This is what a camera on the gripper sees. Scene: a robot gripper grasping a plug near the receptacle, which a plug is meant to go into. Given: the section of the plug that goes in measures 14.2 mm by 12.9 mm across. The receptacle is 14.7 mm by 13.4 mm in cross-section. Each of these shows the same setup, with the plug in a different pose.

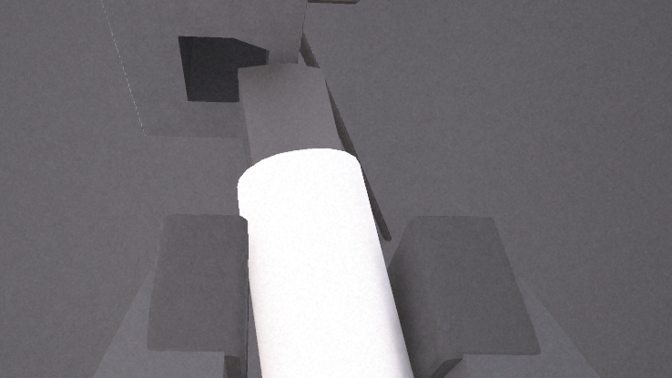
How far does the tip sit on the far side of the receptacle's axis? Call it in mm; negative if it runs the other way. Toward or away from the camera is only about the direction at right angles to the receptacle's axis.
2.2
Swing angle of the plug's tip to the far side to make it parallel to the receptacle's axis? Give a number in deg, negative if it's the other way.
0
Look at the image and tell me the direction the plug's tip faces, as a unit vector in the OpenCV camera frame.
[-0.13, -0.92, 0.37]
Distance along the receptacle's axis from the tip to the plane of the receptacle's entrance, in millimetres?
2.0 mm

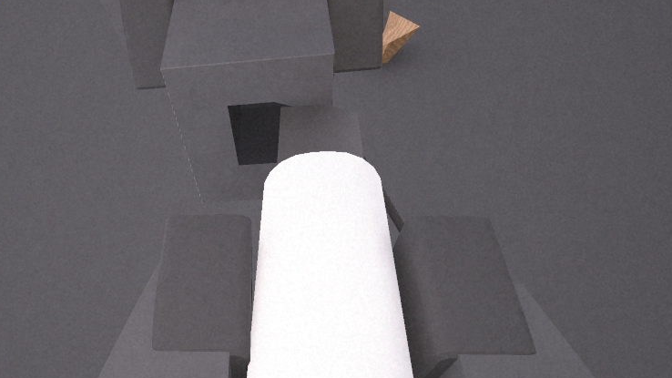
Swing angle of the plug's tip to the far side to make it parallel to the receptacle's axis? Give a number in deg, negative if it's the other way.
-7
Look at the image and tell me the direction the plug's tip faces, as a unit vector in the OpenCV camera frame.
[0.08, -0.74, 0.67]
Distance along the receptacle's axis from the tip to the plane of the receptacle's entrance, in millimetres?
1.3 mm

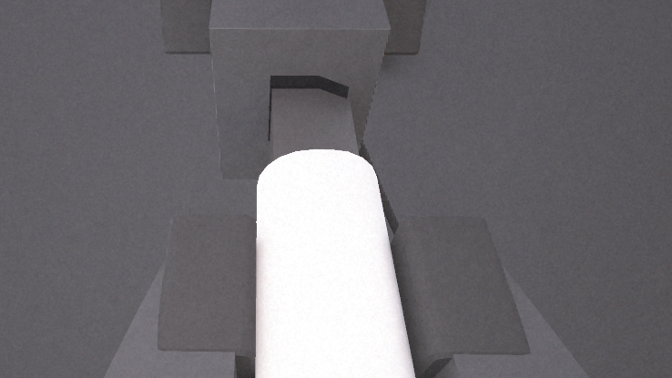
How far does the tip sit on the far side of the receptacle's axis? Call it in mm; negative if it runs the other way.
0.0
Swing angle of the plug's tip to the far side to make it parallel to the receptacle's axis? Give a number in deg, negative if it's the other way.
0
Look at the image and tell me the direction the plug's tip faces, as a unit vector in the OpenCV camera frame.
[0.01, -0.82, 0.58]
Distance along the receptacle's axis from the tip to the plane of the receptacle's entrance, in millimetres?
2.9 mm

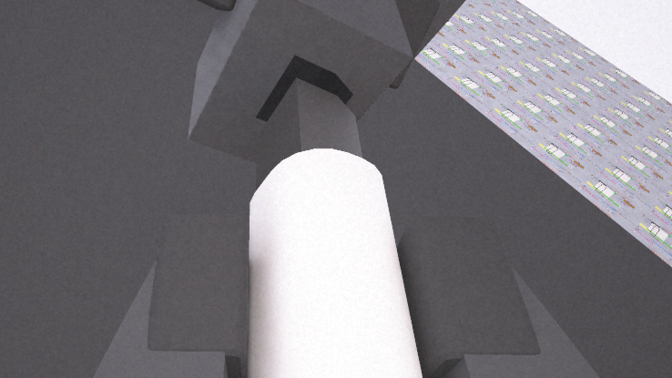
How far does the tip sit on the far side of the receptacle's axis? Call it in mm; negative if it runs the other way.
-0.1
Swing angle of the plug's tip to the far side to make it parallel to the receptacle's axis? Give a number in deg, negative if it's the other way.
0
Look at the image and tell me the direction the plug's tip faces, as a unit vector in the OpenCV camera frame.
[0.01, -0.82, 0.58]
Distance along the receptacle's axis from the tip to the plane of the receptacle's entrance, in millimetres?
5.5 mm

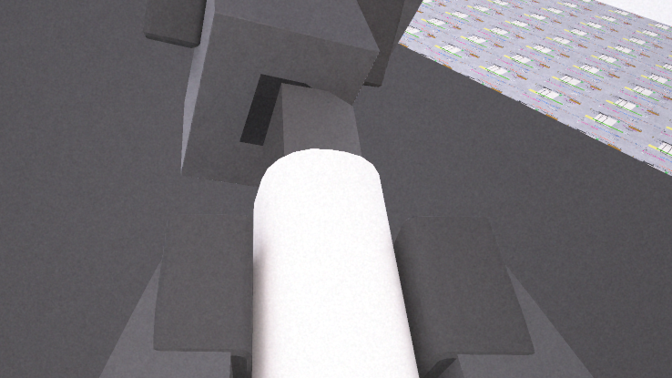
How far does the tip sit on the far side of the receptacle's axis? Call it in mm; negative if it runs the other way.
-0.6
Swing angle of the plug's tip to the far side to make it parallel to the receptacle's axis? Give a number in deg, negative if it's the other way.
3
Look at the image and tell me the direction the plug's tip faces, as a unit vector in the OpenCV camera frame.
[0.01, -0.82, 0.58]
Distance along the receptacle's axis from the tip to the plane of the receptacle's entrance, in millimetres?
3.7 mm
